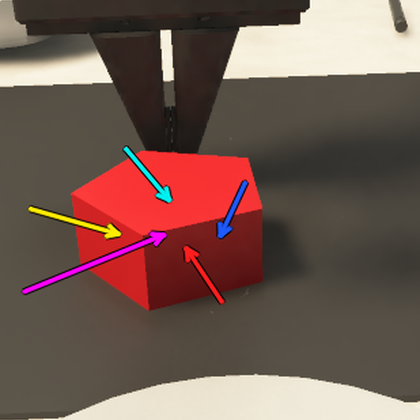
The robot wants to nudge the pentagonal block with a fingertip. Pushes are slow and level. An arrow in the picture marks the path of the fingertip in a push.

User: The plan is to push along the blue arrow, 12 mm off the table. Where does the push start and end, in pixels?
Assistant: From (245, 182) to (220, 235)

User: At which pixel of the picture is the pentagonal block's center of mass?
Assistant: (175, 222)

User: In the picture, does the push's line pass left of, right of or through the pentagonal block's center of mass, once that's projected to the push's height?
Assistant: Right of it

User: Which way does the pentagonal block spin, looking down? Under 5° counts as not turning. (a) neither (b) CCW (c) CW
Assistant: c
